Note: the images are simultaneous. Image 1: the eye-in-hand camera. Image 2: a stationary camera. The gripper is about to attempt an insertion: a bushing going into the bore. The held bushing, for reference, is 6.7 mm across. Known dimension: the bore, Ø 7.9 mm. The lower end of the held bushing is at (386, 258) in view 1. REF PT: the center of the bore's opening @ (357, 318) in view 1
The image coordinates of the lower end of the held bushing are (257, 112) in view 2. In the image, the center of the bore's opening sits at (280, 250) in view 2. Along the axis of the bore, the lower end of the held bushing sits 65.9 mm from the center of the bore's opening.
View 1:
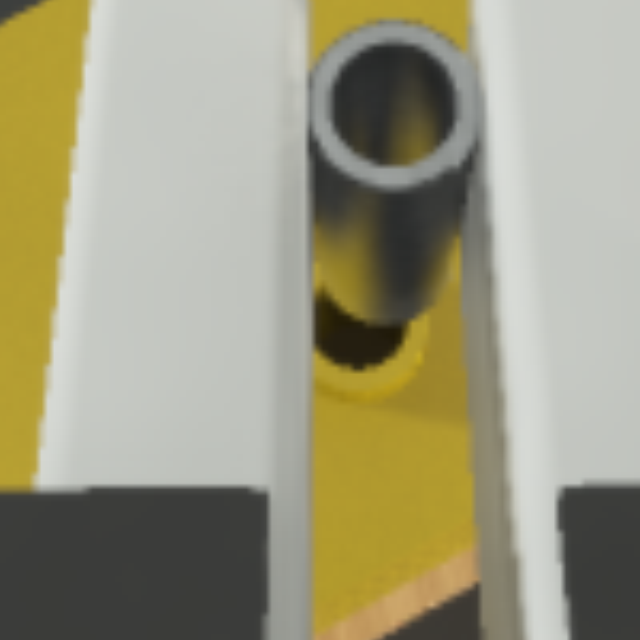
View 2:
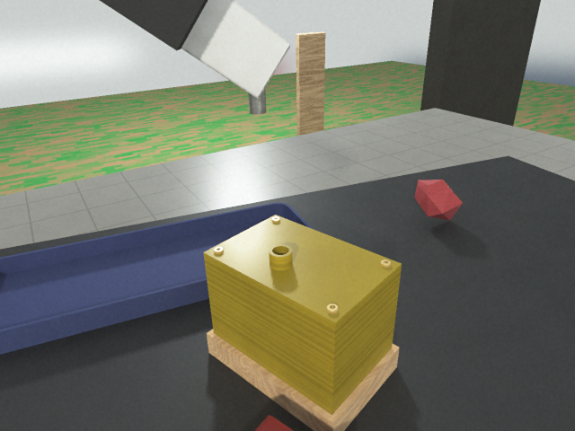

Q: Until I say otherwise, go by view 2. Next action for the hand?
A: Shift the bushing 7.2 mm right and 3.2 mm farther from the camera. Then guide it straight in.
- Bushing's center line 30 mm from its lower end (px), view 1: (393, 109)
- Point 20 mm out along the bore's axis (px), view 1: (359, 271)
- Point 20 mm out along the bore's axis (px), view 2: (279, 212)
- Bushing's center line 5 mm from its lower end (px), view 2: (257, 99)
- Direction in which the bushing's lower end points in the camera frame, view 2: [0.02, 0.90, 0.44]
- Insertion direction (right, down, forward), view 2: [0.02, 0.89, 0.45]
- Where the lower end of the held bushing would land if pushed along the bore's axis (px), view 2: (265, 254)
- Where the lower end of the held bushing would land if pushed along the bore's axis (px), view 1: (371, 421)
